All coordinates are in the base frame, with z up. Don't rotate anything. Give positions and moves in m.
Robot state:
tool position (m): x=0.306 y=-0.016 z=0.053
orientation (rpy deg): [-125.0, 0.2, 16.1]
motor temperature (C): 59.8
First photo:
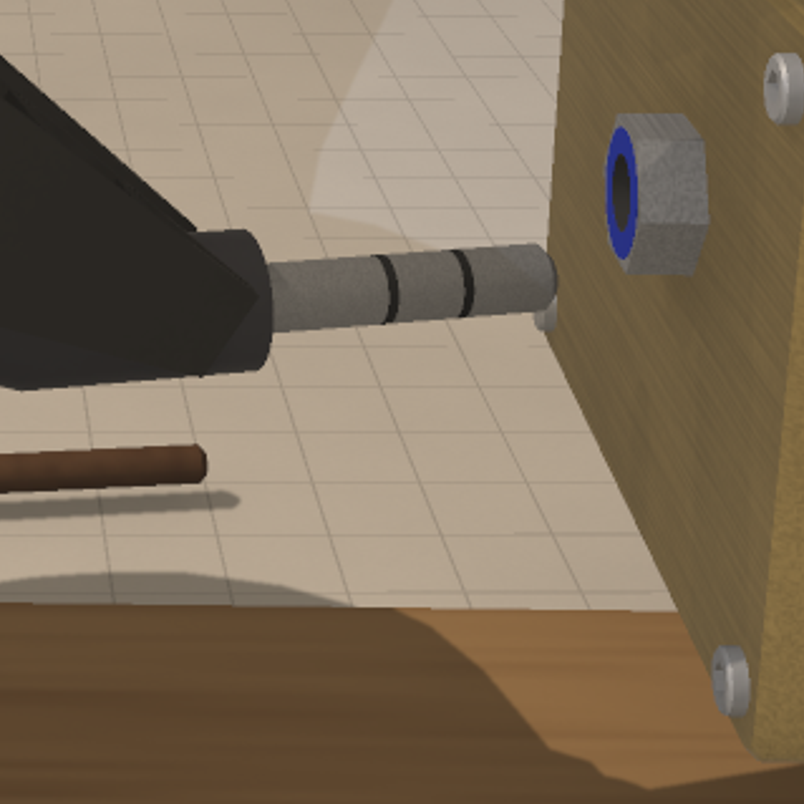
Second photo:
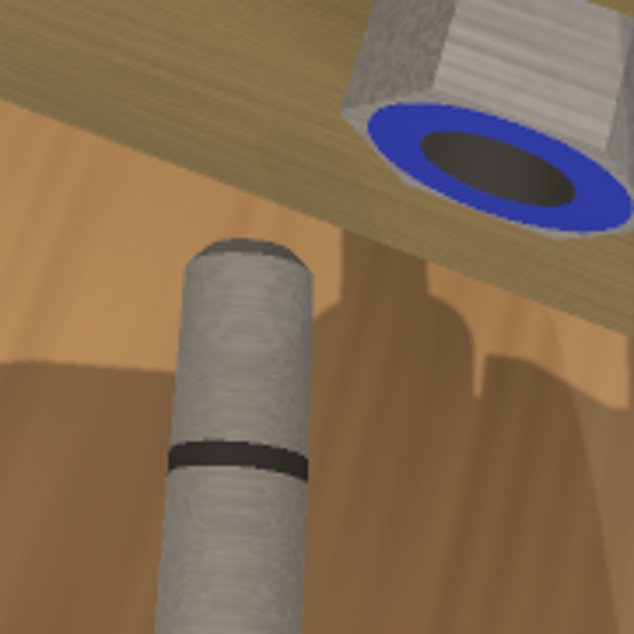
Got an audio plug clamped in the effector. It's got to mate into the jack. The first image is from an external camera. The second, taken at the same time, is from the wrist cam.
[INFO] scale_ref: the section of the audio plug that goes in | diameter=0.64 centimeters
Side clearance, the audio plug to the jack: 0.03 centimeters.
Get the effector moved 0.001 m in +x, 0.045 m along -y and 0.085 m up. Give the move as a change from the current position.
x=0.001 y=-0.045 z=0.085
